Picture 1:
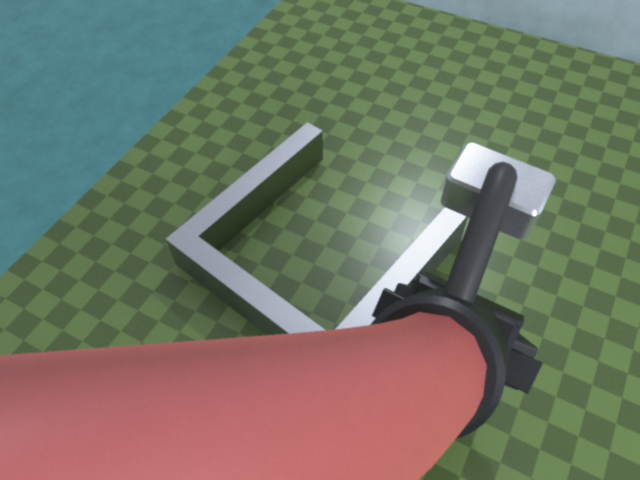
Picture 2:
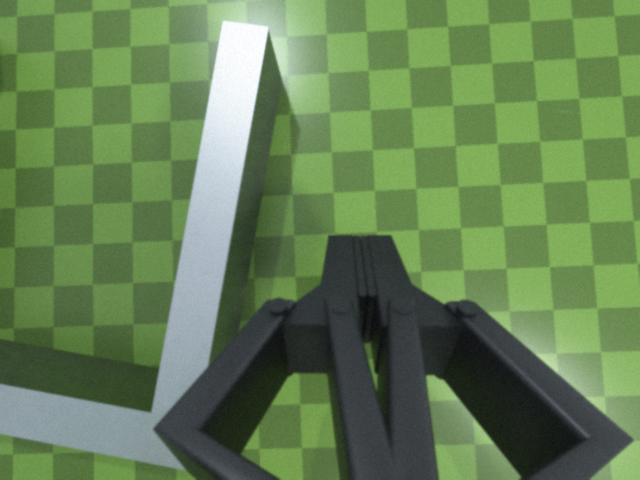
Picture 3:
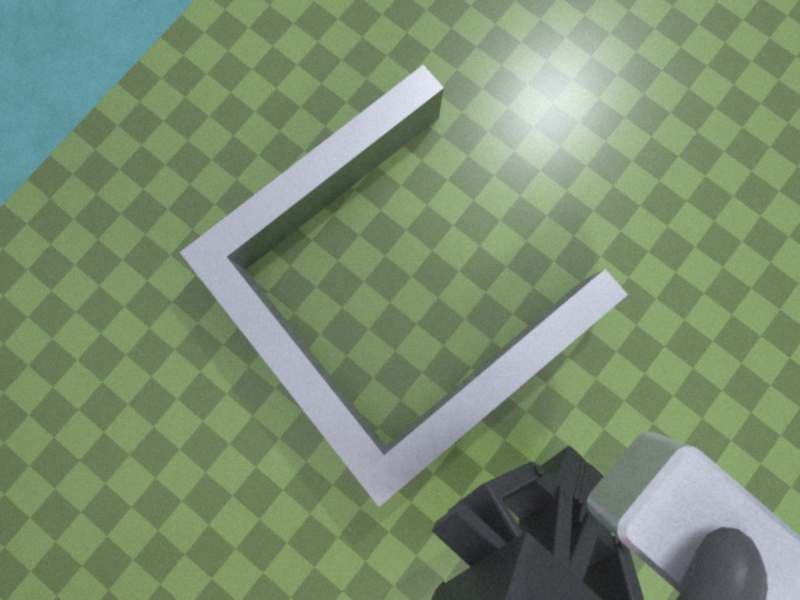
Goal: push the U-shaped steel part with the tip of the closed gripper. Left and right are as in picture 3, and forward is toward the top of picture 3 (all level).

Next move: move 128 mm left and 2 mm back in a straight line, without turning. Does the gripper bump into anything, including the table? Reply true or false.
true
